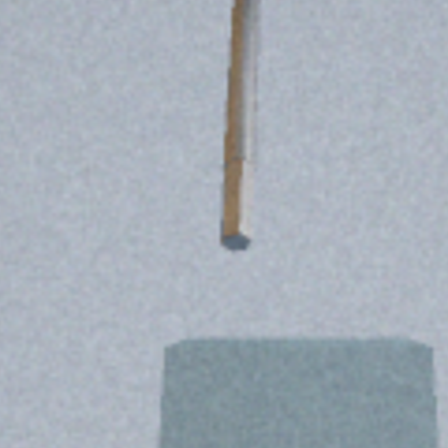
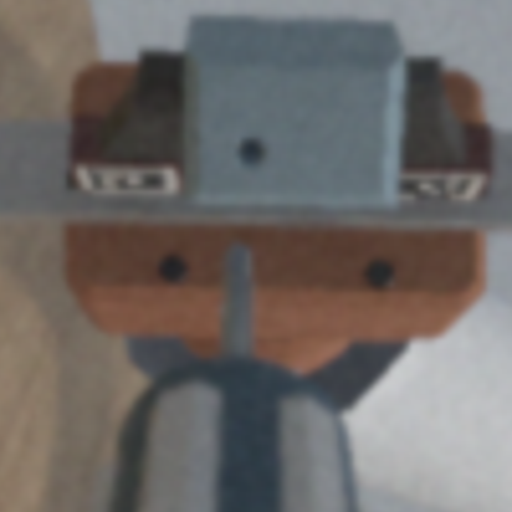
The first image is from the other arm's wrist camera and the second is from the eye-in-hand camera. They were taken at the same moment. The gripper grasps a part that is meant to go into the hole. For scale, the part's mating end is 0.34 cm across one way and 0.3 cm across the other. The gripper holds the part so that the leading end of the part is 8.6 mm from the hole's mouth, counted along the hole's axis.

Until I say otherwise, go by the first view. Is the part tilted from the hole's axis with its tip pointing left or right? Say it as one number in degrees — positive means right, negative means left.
-0.1
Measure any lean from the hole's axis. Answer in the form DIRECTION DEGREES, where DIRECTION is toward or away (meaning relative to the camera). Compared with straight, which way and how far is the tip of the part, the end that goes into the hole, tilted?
toward 2.5
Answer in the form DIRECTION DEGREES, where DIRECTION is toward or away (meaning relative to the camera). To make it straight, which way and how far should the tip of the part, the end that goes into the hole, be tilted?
away 2.5
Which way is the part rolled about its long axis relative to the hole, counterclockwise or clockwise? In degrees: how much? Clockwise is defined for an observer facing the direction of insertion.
Can't tell exactly from this view: somewhere between 28.0° clockwise and 17.0° counterclockwise. A closer look or another angle would help.
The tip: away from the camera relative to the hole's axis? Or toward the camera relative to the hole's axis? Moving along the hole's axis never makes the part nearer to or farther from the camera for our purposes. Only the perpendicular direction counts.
Toward
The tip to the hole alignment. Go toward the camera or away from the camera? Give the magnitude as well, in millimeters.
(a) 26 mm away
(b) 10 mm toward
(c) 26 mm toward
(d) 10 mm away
d
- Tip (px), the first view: x=235, y=243
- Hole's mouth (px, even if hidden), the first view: x=249, y=363
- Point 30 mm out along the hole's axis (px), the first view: x=255, y=142
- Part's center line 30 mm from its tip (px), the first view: x=244, y=41
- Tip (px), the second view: x=238, y=255
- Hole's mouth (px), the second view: x=250, y=152
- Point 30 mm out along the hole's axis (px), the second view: x=250, y=246
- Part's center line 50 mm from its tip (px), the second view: x=233, y=453
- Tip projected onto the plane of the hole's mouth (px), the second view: x=238, y=228
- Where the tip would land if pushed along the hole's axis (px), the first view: x=233, y=316
